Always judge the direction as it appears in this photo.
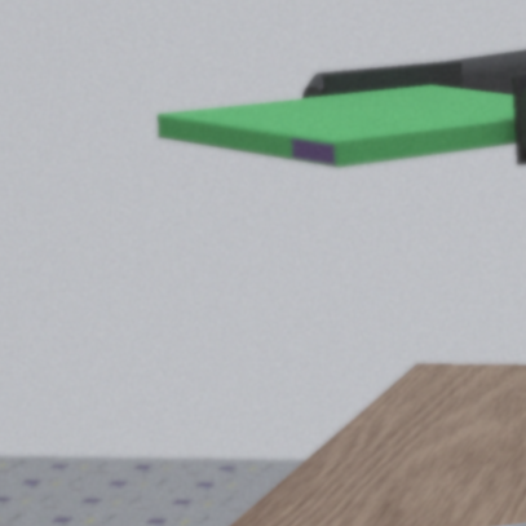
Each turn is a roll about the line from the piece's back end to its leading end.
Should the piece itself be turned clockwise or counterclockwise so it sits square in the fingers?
Counterclockwise
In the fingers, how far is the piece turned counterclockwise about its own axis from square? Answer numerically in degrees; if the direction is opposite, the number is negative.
-4
